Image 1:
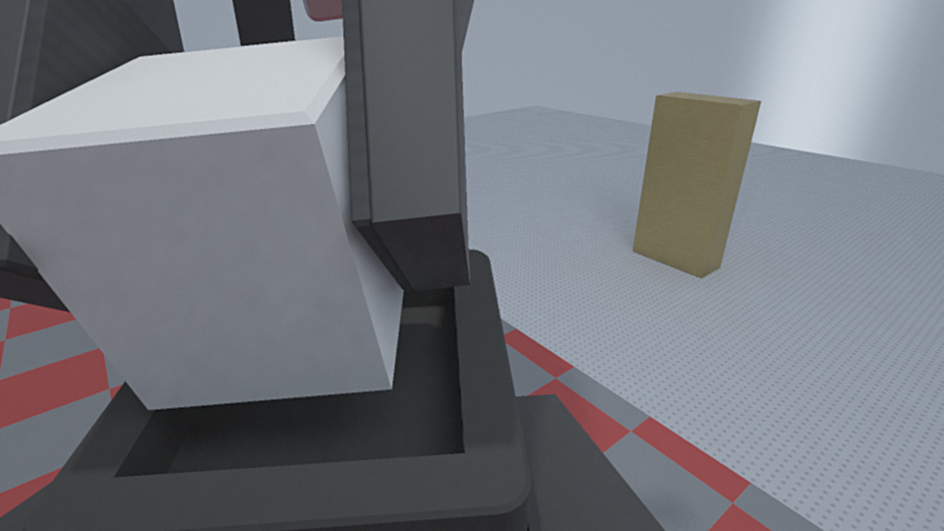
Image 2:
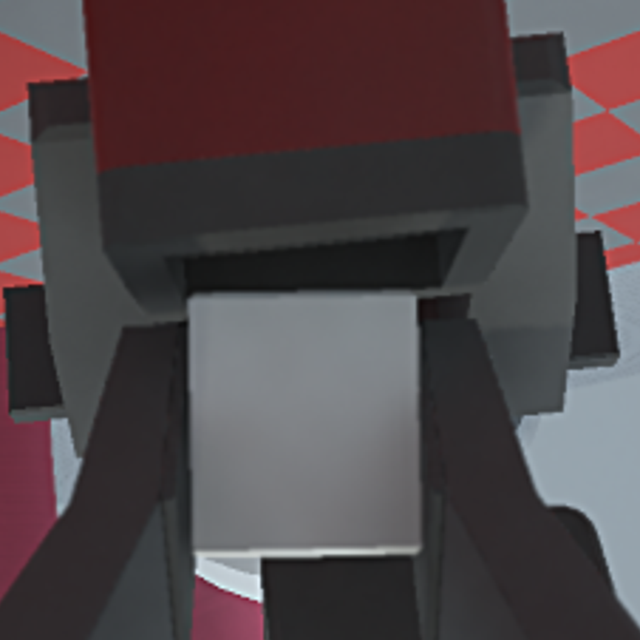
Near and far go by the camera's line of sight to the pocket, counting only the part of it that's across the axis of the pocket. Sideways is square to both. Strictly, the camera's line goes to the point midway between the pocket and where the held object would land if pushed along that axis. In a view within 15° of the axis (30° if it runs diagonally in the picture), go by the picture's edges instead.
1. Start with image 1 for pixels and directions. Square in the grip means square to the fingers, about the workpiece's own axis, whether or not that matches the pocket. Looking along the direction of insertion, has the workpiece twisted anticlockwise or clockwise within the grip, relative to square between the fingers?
clockwise

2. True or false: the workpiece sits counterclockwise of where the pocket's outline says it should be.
False.

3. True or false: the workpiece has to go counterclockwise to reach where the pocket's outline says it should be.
True.

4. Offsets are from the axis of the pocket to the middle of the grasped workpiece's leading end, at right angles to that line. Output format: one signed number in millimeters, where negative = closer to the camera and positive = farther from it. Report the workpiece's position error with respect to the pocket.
1.5

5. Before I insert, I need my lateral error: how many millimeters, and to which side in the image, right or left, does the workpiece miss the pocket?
1.5 mm, left

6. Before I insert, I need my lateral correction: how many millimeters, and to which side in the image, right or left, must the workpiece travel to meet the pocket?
1.5 mm, right

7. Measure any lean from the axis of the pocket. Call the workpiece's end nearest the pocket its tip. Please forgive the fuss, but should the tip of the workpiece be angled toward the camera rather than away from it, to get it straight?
Yes

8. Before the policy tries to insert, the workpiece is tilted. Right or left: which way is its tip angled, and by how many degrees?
Right, 5 degrees
